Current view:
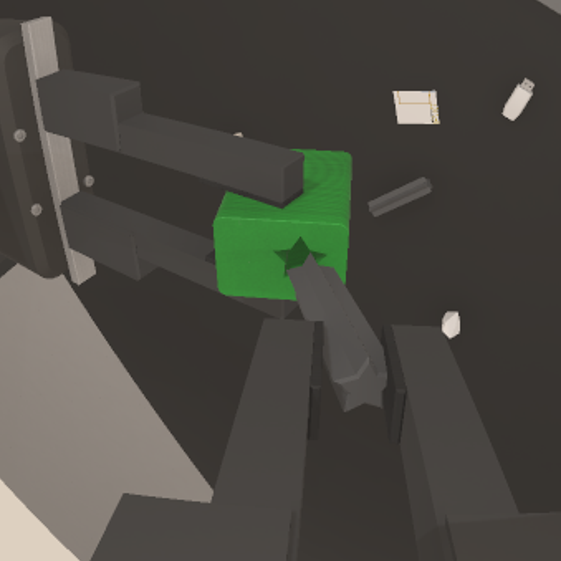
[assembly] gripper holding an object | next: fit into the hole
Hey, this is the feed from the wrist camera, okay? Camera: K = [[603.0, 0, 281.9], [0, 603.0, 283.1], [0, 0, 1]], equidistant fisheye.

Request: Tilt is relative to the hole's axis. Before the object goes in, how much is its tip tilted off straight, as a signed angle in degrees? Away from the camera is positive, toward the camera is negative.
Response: +14.7°
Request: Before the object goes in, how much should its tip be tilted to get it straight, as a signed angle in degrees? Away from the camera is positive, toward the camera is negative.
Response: -14.7°
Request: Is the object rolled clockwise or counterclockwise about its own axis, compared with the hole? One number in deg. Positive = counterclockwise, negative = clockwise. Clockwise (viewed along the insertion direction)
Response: -0.6
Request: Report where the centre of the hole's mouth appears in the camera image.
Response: (300, 260)
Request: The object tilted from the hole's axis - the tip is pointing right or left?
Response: left
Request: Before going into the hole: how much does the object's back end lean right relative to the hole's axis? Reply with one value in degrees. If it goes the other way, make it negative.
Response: 14.1
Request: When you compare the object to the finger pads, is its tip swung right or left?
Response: left
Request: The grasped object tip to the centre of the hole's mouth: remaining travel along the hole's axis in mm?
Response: 4 mm
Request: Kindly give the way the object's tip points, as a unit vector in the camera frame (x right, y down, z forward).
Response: [-0.16, -0.40, 0.90]
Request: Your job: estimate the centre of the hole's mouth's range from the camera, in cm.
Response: 17.4 cm
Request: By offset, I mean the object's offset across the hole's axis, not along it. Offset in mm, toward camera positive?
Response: -2 mm
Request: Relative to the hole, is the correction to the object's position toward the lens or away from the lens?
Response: Toward the lens
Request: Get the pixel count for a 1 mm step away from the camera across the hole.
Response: 2.8
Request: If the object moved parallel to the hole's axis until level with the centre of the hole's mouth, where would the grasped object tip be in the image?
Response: (310, 266)
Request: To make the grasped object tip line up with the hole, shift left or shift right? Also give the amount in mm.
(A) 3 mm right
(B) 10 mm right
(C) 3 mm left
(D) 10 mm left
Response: C
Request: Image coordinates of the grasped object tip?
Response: (309, 275)
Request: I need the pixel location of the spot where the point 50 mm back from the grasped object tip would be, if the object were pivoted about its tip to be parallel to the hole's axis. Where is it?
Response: (290, 406)
